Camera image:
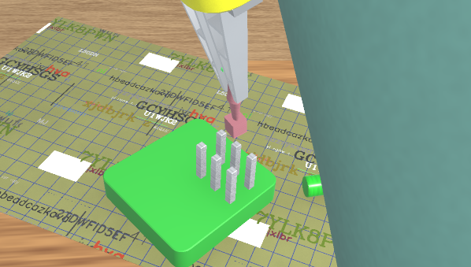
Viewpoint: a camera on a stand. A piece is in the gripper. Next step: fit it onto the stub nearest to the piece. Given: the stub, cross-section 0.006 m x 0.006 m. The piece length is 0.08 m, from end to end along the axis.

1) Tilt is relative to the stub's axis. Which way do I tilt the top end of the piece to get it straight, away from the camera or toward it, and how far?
Away from the camera, 5 degrees
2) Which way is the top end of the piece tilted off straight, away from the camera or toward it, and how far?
Toward the camera, 5 degrees
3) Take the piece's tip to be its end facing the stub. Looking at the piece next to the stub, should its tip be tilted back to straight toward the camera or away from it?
Its tip should be tilted back toward the camera.
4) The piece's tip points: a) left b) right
b
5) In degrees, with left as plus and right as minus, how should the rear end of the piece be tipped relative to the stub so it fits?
-5°
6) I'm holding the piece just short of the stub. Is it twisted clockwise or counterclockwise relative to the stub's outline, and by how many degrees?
Clockwise, 10 degrees.
